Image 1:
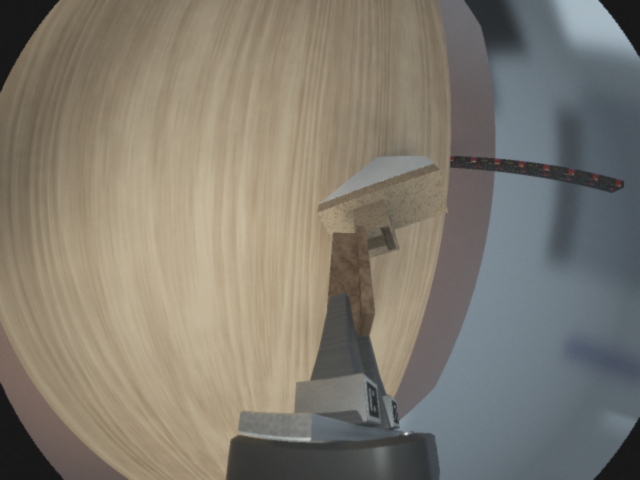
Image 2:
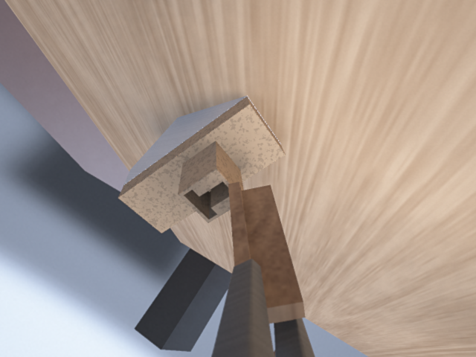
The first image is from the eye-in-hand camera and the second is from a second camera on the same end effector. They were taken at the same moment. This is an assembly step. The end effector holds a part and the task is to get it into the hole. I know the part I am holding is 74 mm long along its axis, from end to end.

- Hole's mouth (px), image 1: (378, 241)
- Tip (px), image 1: (348, 238)
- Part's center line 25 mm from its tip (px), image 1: (348, 261)
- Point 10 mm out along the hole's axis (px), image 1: (379, 250)
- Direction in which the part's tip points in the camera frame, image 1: [0.06, -0.59, 0.81]
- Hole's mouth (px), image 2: (212, 197)
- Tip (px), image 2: (252, 195)
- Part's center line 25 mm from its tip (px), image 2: (257, 225)
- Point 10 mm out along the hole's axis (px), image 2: (212, 208)
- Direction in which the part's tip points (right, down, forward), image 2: [-0.07, -0.57, 0.82]
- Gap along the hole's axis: 0.0014 m
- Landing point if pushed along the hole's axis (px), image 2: (251, 194)
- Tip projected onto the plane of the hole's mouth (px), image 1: (348, 237)
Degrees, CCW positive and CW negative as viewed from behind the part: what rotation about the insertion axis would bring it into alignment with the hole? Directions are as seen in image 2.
24°
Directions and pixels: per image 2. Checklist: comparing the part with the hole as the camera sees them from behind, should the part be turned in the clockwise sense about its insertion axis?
No
